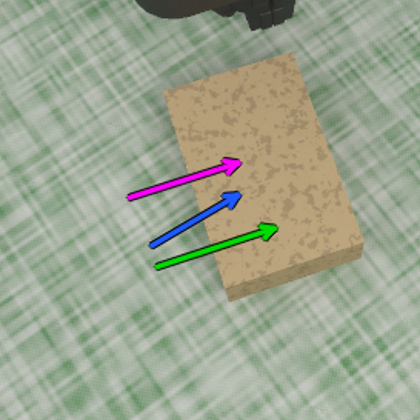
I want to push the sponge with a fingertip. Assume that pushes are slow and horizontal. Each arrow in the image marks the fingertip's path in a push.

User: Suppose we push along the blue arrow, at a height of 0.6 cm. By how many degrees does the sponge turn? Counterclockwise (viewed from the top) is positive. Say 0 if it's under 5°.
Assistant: 0

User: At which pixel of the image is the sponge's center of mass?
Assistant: (261, 174)

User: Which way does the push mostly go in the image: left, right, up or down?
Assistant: right

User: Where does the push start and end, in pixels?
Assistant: From (151, 245) to (237, 195)
